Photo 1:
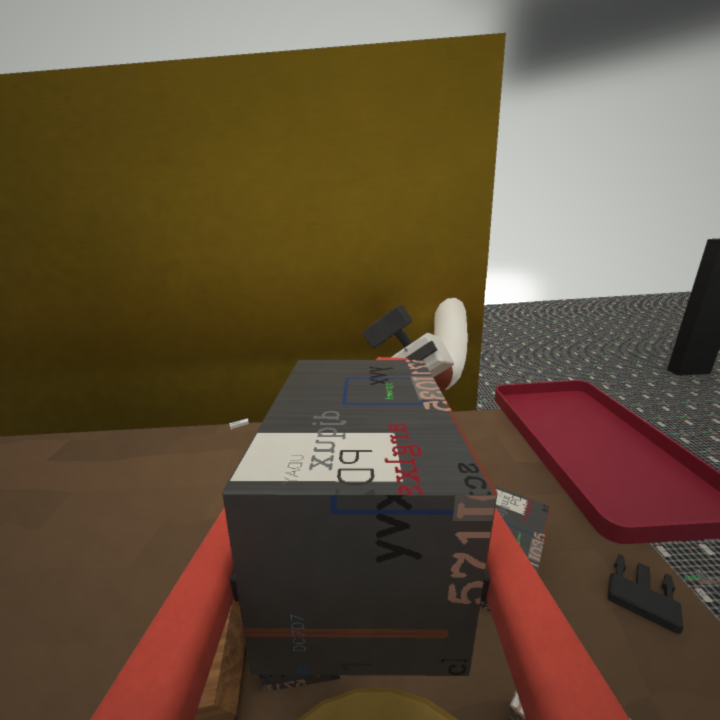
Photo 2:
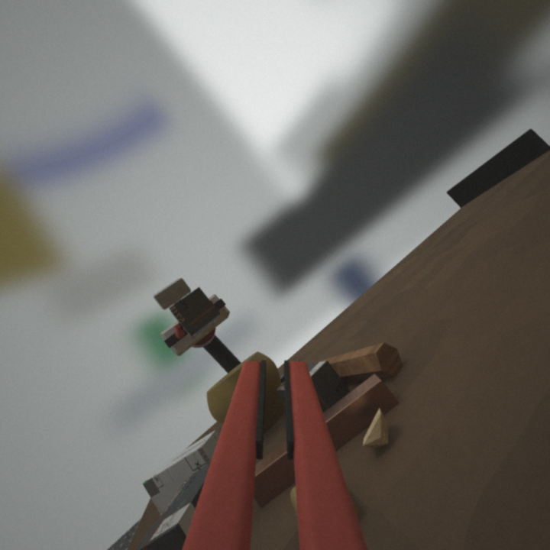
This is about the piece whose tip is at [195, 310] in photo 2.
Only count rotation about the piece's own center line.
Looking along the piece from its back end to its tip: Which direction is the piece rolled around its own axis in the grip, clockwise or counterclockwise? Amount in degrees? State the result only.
0°

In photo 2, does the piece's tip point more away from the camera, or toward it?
Toward
